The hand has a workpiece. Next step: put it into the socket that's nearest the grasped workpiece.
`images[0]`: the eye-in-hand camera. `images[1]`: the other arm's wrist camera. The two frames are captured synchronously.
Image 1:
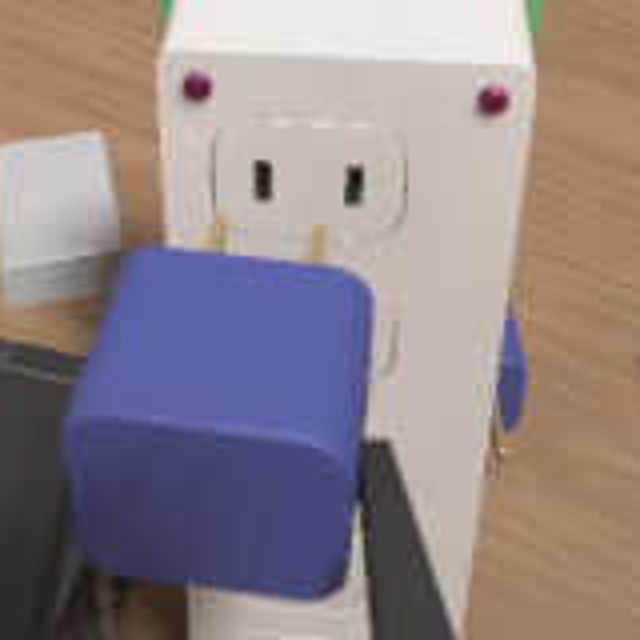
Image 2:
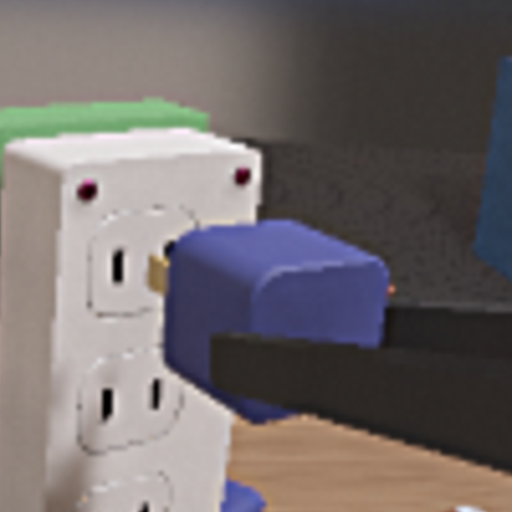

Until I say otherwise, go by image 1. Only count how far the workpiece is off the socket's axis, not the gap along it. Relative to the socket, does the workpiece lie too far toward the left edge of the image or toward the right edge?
It lies too far toward the left edge.
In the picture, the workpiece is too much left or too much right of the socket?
Too much left
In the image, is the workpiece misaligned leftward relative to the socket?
Yes
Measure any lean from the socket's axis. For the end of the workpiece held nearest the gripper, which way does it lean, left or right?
left
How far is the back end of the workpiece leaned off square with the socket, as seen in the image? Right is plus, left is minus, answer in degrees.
-4.6°
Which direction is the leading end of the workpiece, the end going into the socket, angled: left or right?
right
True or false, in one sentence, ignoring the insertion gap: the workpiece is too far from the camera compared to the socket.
False, it is not too far from the camera.
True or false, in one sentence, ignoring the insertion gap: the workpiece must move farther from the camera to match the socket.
True, it must move farther from the camera.
